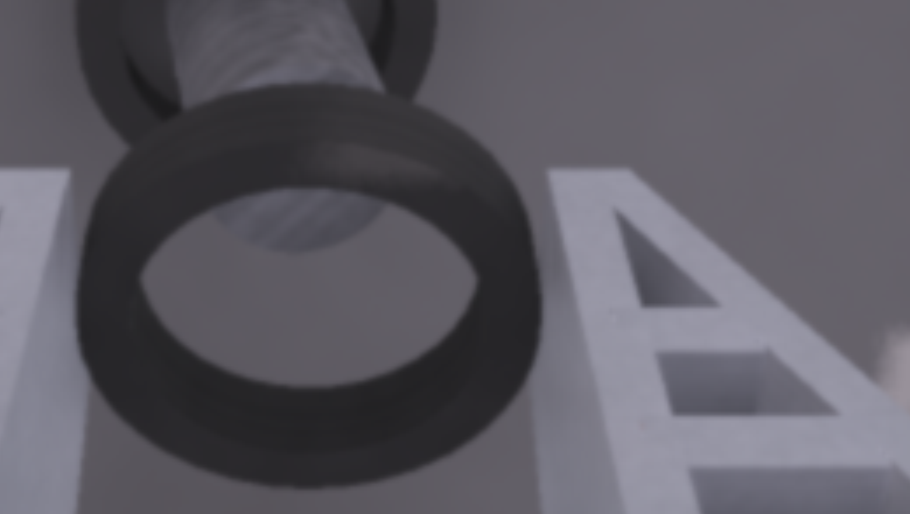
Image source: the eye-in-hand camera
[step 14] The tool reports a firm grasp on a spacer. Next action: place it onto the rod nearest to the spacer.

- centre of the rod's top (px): (301, 161)
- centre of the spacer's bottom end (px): (309, 263)
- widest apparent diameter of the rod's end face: 208 px
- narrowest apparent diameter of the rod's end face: 184 px
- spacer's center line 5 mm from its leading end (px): (308, 323)
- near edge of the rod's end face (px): (273, 70)
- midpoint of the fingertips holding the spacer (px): (309, 273)
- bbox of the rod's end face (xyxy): [197, 65, 403, 252]
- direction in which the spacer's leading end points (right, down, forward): [0.00, -0.62, 0.79]
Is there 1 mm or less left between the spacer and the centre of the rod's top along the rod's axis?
no
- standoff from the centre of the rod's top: 7.8 mm
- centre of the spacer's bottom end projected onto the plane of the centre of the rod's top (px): (291, 200)
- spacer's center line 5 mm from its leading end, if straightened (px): (322, 308)
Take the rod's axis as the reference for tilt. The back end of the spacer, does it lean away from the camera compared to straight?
Yes
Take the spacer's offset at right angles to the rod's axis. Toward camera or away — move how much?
2.4 mm toward the camera.
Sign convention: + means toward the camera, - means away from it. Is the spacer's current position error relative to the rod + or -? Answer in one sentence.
The error is -.
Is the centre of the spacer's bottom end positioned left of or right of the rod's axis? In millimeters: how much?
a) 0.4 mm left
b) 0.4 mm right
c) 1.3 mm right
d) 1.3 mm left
d
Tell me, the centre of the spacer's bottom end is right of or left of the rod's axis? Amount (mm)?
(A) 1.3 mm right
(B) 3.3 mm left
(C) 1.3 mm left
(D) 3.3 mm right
C
